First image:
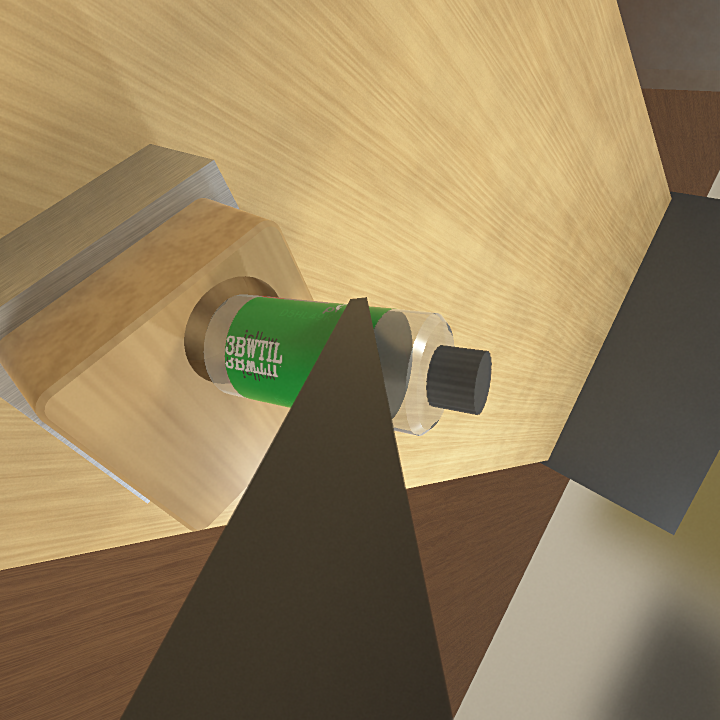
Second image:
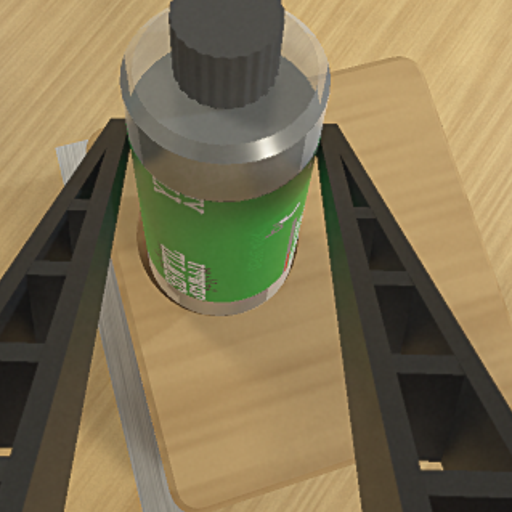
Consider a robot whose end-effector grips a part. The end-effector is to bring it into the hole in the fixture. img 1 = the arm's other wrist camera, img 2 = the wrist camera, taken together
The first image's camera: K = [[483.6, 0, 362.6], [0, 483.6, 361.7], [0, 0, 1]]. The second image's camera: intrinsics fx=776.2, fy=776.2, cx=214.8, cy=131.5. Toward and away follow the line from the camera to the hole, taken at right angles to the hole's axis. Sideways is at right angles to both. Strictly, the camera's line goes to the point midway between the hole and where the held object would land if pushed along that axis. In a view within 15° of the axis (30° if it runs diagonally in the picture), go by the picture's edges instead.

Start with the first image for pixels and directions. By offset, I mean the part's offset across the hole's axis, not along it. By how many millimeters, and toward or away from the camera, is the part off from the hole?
2.8 mm toward the camera.
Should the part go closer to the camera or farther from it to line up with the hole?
Farther
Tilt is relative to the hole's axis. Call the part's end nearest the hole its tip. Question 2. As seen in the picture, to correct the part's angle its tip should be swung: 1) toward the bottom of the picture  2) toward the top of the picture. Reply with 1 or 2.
2
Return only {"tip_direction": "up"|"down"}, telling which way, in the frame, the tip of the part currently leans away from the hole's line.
{"tip_direction": "down"}
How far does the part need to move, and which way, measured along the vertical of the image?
3.6 mm toward the top
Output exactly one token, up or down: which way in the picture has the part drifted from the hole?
down
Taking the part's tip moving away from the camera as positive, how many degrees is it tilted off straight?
-6°
